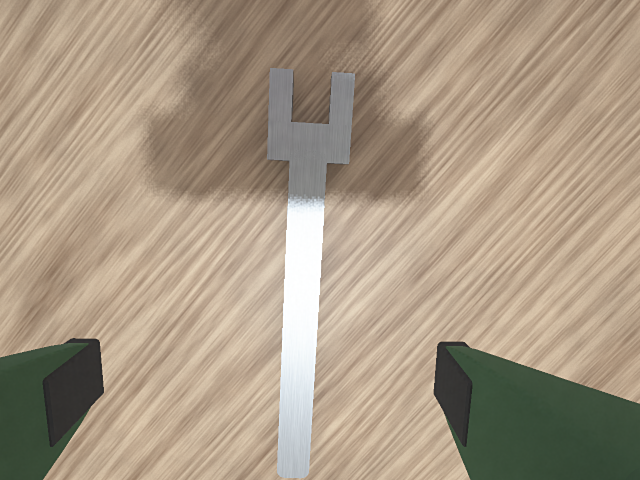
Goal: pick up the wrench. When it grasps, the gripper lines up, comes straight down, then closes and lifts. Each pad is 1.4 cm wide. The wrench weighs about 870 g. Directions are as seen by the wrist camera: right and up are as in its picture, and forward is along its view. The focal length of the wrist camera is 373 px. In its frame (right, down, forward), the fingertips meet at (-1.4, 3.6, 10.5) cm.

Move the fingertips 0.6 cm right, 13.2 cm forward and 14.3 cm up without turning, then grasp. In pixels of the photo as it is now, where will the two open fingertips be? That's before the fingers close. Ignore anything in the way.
(234, 69) and (381, 74)

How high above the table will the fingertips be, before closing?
0.7 cm

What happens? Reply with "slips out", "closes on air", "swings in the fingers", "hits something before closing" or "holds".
swings in the fingers
